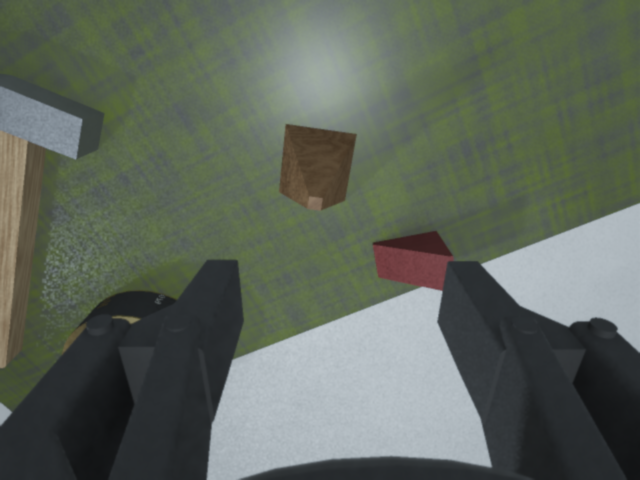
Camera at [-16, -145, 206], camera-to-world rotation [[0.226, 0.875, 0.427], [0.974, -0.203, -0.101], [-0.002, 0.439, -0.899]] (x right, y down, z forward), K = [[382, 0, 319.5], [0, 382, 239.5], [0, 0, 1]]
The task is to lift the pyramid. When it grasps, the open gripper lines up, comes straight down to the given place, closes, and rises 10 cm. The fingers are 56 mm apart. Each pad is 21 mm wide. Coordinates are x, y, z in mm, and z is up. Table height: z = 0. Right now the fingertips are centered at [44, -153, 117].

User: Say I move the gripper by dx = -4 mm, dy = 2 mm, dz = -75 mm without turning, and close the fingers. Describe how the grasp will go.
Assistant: It's held firmly, and lifts cleanly.

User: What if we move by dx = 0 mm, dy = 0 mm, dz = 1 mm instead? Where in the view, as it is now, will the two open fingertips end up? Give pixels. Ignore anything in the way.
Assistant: [240, 293] and [442, 294]

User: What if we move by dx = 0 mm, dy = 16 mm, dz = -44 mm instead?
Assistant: [302, 219] and [451, 220]
